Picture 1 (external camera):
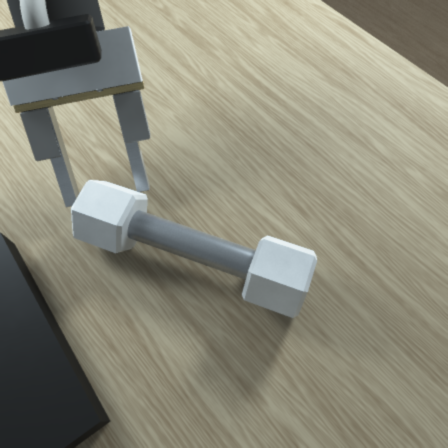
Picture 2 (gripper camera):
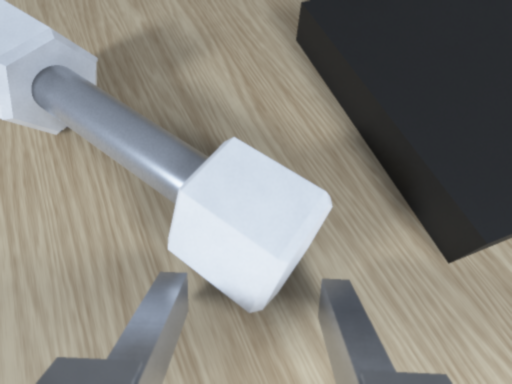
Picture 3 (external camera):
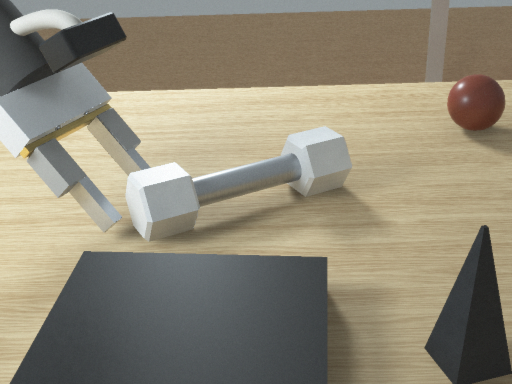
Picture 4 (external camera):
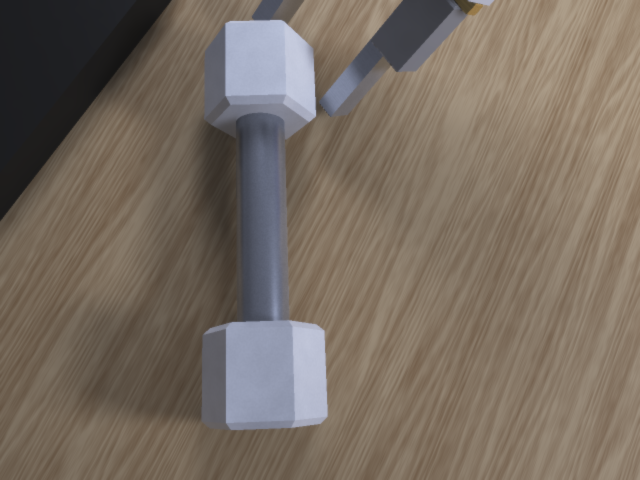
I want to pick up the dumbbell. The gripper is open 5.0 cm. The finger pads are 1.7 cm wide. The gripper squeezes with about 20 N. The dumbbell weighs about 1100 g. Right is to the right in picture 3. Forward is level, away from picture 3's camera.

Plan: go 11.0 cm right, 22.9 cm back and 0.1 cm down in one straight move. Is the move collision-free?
No
